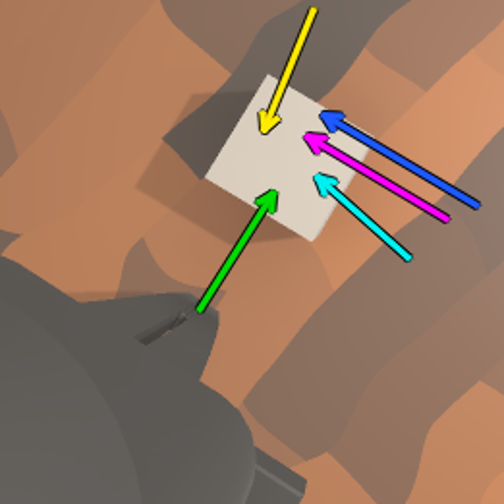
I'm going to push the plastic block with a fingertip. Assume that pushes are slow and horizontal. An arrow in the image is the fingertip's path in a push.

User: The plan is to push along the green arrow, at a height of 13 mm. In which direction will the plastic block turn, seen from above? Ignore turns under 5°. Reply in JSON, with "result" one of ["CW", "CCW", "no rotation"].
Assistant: {"result": "no rotation"}
